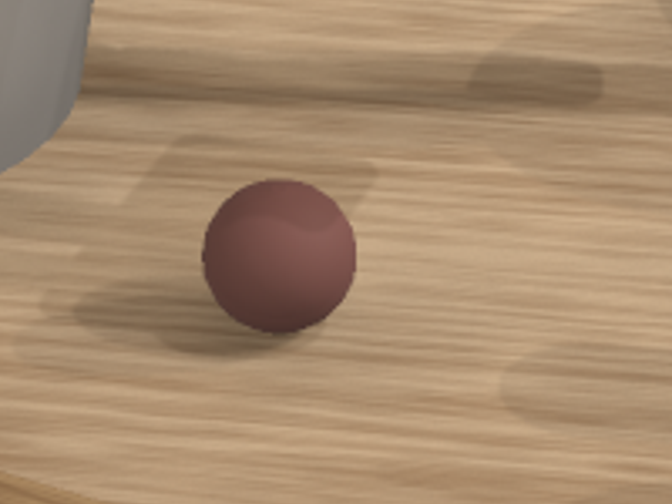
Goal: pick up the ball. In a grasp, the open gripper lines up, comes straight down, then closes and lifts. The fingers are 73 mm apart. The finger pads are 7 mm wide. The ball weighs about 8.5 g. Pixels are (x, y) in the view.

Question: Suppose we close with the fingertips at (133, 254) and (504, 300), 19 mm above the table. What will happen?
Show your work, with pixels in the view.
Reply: Way in: clear.
The fingers overlap it by 8 mm from their tips.
They only catch its edge, so the first finger pushes it aside.
Answer: A finger catches its edge, and pushes it aside.
